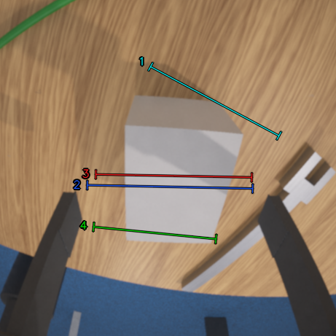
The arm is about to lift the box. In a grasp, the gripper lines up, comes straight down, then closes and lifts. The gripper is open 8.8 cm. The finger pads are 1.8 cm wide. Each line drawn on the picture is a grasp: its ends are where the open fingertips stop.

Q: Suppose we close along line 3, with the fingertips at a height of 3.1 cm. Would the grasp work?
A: Yes
